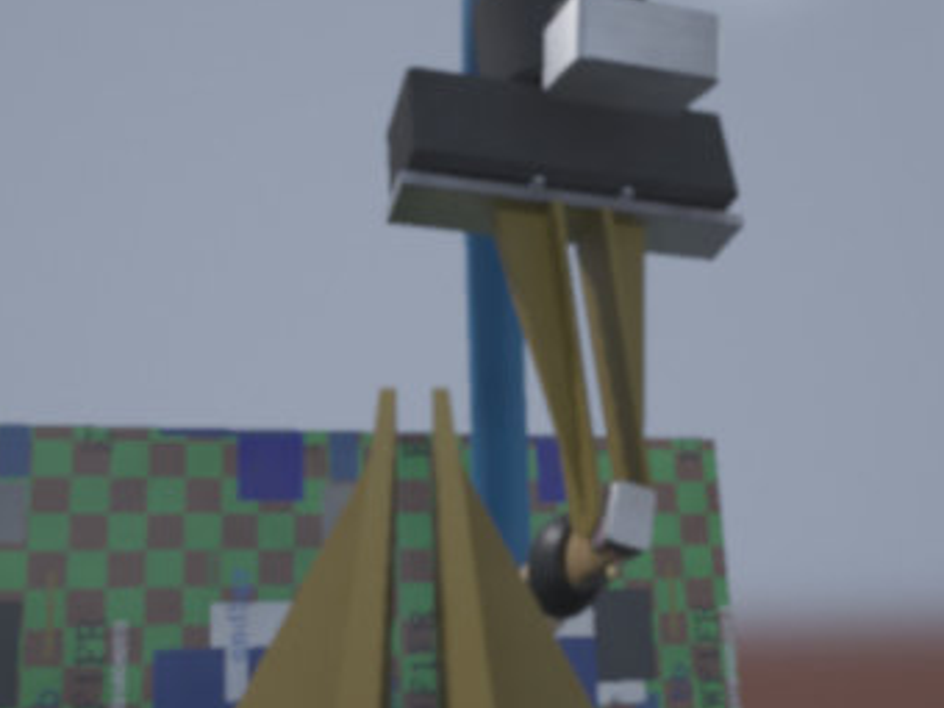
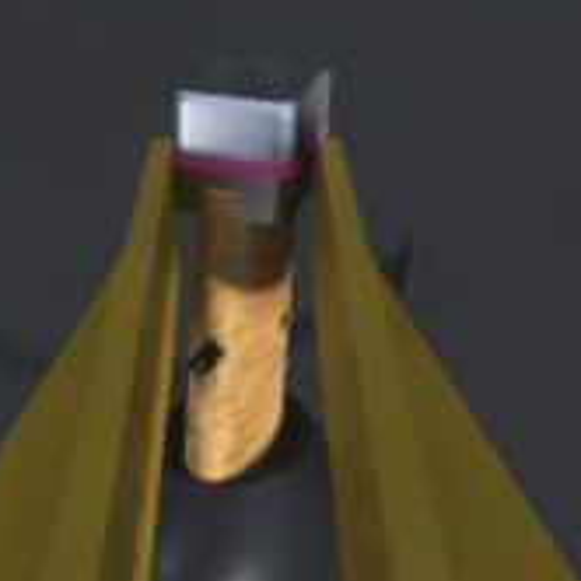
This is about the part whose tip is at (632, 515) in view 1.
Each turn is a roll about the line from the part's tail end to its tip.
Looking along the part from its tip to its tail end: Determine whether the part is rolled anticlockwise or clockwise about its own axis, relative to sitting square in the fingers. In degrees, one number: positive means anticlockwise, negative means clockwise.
-16
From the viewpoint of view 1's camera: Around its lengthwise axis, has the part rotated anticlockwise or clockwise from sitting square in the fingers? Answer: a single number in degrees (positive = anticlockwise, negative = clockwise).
-16
